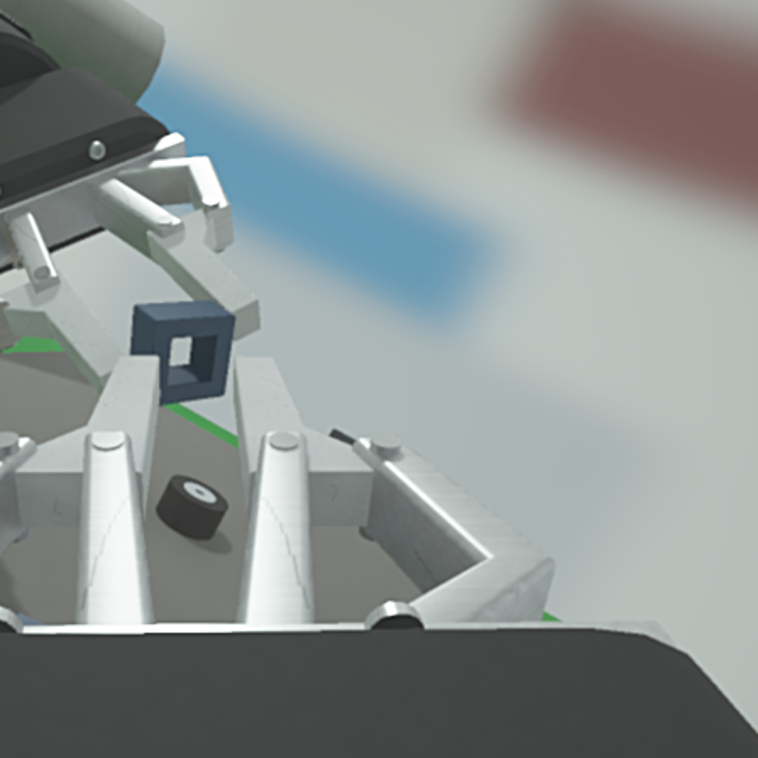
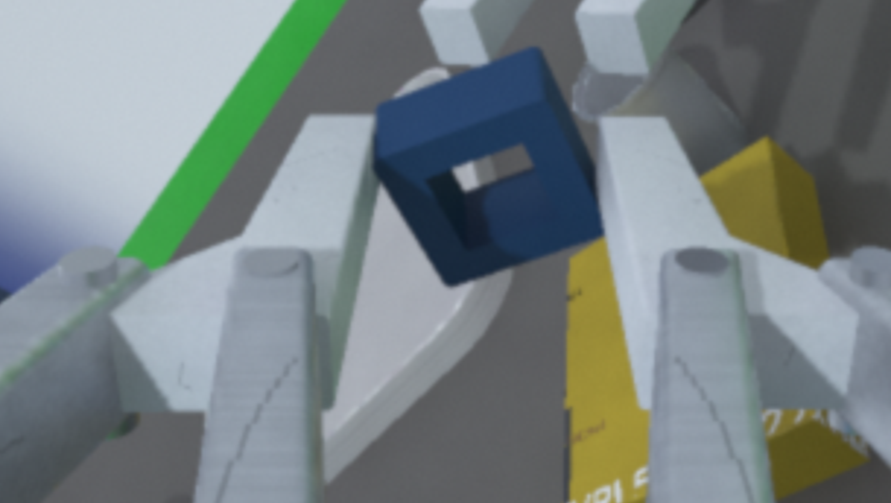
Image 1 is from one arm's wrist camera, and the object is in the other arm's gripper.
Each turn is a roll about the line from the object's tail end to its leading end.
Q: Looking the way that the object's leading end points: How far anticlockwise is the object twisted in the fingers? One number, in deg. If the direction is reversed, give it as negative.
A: 23.1

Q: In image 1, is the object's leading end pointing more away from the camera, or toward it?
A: toward

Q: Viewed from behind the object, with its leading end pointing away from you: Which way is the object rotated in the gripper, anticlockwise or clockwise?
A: anticlockwise

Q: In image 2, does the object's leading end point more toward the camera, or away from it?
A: away

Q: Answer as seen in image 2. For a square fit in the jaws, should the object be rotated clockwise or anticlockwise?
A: clockwise
